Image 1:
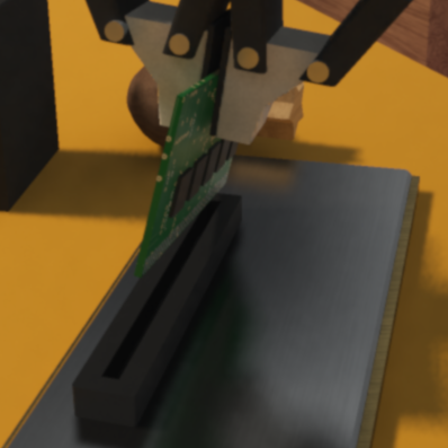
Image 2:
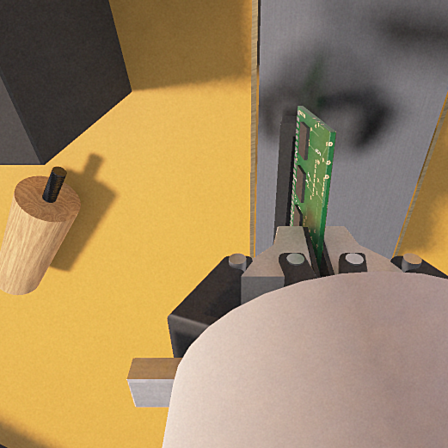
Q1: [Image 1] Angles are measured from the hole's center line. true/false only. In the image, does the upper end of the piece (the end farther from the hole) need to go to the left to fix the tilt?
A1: true

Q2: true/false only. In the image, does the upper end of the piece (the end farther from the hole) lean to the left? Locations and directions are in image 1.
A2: false

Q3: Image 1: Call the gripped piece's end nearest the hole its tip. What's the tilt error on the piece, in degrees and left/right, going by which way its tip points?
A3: 14.8° left

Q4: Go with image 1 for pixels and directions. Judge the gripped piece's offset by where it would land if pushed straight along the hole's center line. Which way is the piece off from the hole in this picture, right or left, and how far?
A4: Right, 4 mm

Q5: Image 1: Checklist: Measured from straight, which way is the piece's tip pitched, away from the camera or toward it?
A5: The tip is pitched 6.7° toward the camera.

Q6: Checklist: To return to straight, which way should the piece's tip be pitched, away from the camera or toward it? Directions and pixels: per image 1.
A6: The tip should be pitched 6.7° away from the camera.

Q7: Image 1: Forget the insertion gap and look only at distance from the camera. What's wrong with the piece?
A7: Too far from the camera.

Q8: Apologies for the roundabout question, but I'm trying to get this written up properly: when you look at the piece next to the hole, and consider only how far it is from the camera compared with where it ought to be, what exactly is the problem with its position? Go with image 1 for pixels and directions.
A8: It's too far from the camera

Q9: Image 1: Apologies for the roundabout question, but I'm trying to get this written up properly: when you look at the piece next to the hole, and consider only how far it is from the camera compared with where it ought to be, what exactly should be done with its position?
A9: Move it closer to the camera
